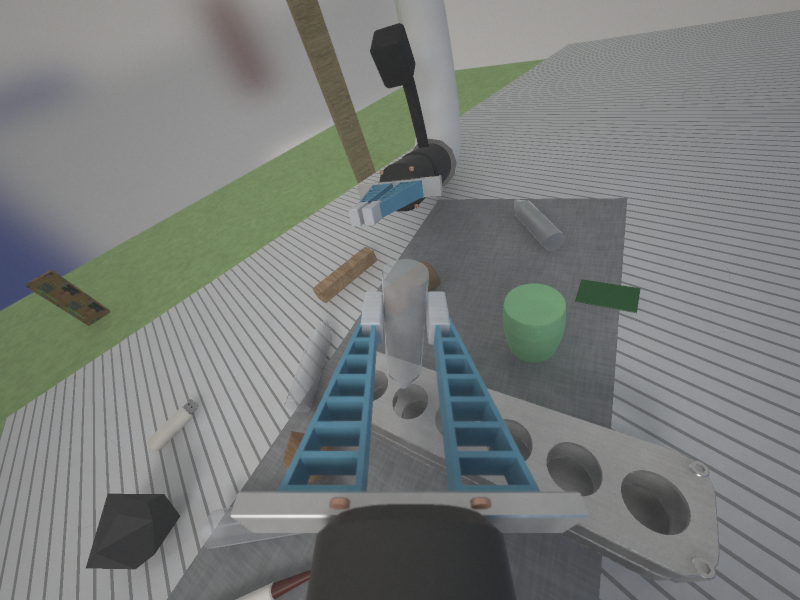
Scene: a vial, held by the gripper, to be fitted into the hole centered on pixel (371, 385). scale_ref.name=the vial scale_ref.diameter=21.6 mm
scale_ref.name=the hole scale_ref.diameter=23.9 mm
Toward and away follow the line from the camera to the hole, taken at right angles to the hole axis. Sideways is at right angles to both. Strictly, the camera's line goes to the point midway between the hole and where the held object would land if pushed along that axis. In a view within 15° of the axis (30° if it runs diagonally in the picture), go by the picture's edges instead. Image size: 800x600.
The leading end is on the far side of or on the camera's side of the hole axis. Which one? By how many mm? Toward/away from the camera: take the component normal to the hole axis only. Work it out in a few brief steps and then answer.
Leading end at (403, 385), hole at (371, 385)
Gap along the axis ≈ 4.0 mm
Pushed straight in, it lands at (405, 387)
Its miss has a component of 21.2 px towards the camera
Scale that way ≈ 1.25 px/mm
Offset = 21.2 / 1.25 = 17.0 mm
Answer: 17.0 mm to the camera's side
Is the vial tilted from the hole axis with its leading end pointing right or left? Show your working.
Leading end at (403, 385)
50 mm back along its center line: (404, 334)
If it were straight, that would be at (379, 341)
The difference has a component of 24.4 px right
At about 1.82 px/mm, that's 24.4 / 1.82 = 13.4 mm
Its rear end leans asin(13.4 / 50) = 16° that way, so its leading end points left
Answer: left
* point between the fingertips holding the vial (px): (404, 302)
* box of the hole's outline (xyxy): [355, 370, 388, 401]
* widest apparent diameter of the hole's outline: 35 px
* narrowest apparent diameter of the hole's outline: 28 px
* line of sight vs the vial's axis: 32°
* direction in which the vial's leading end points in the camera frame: [0.00, 0.74, 0.67]
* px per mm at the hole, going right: 1.5
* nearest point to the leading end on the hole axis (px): (369, 382)
